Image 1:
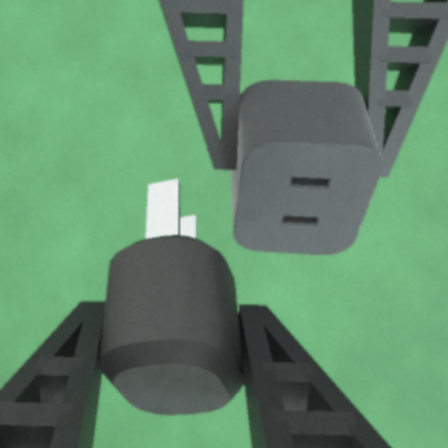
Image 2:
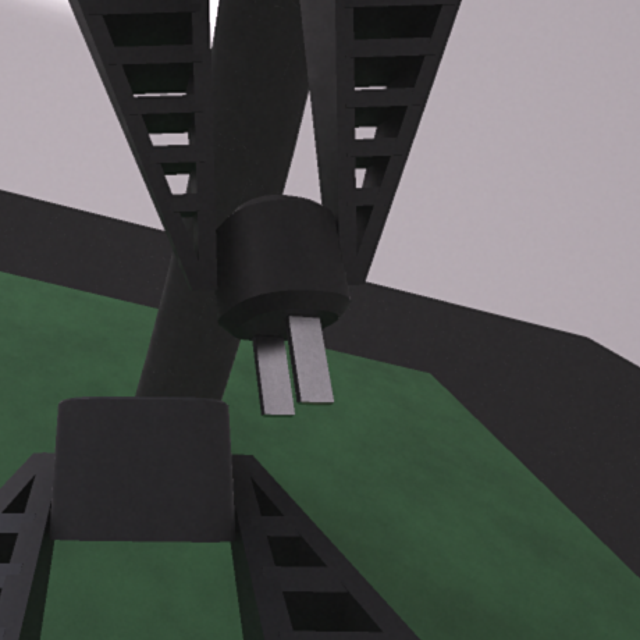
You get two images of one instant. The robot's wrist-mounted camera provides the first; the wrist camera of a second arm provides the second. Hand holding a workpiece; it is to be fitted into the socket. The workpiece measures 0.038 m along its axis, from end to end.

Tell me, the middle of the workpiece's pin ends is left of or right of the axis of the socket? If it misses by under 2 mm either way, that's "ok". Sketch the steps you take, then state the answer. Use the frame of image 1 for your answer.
Tip at [173, 201], socket at [304, 202]
Gap along the axis ≈ 0.8 mm
Pushed straight in, it lands at [173, 198]
Its miss has a component of 130.5 px left
Scale that way ≈ 4.75 px/mm
Offset = 130.5 / 4.75 = 27.5 mm
Answer: left
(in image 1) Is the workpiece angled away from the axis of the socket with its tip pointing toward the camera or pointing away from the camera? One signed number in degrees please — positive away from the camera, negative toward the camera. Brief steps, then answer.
Tip at [173, 201]
30 mm back along its center line: [172, 339]
If it were straight, that would be at [164, 338]
The difference has a component of 1.1 px away from the camera
At about 2.79 px/mm, that's 1.1 / 2.79 = 0.4 mm
Its tail end leans asin(0.4 / 30) = 1° that way, so its tip points toward the camera
Answer: -1
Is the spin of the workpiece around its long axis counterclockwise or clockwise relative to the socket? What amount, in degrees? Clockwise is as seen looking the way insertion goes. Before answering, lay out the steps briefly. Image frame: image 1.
Across its tip, its midline runs from [159, 203] to [187, 198]
Matched to the socket, that would run from [158, 200] to [188, 201]
So it's rolled about 18° counterclockwise
Answer: 18° counterclockwise
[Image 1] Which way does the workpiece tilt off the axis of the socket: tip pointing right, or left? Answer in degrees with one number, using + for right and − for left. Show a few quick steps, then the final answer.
Tip at [173, 201]
30 mm back along its center line: [172, 339]
If it were straight, that would be at [164, 338]
The difference has a component of 7.5 px right
At about 5.74 px/mm, that's 7.5 / 5.74 = 1.3 mm
Its tail end leans asin(1.3 / 30) = 2° that way, so its tip points left
Answer: -2
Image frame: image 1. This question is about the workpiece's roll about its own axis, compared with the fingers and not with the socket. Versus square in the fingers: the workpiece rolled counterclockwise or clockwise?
counterclockwise
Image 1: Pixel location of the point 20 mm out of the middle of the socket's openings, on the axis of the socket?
[318, 289]
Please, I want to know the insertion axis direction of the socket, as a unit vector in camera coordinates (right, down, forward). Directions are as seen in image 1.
[0.08, -0.65, 0.75]
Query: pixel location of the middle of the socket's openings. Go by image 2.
[141, 414]
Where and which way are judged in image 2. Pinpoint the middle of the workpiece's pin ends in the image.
[296, 411]
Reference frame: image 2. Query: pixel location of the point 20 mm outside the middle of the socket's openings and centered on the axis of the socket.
[142, 306]
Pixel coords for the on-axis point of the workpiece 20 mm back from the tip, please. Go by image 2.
[280, 304]
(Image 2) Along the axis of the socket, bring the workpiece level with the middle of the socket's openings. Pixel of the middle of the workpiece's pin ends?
[296, 416]
